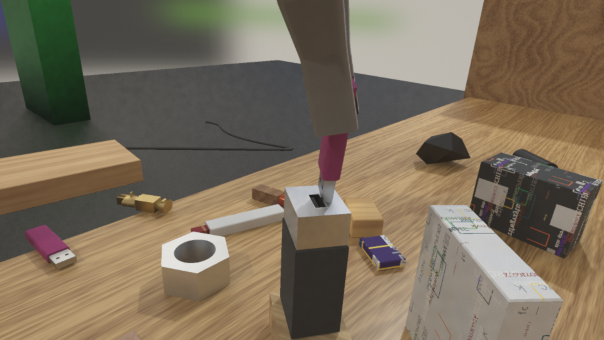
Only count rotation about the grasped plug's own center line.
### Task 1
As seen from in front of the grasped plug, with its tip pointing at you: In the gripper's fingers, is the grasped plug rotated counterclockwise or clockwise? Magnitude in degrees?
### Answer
Clockwise, 16.5 degrees
